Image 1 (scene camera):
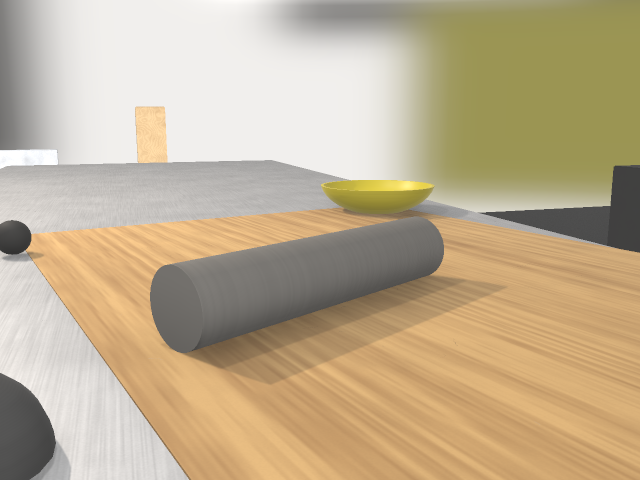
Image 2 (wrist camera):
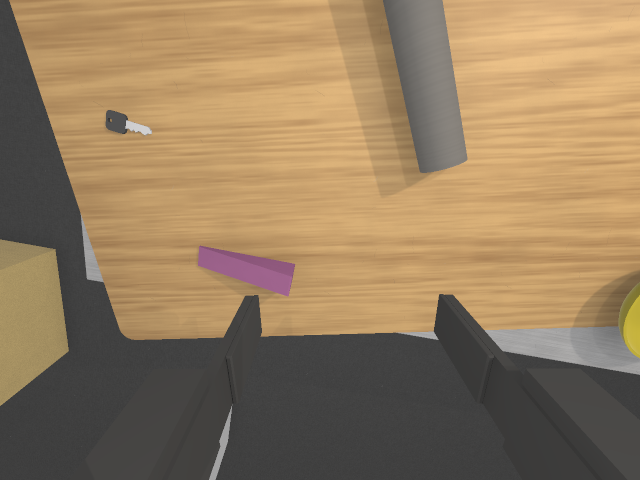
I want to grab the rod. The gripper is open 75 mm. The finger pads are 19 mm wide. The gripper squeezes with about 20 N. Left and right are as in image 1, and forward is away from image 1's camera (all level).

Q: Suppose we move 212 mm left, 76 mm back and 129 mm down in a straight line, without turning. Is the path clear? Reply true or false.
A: true
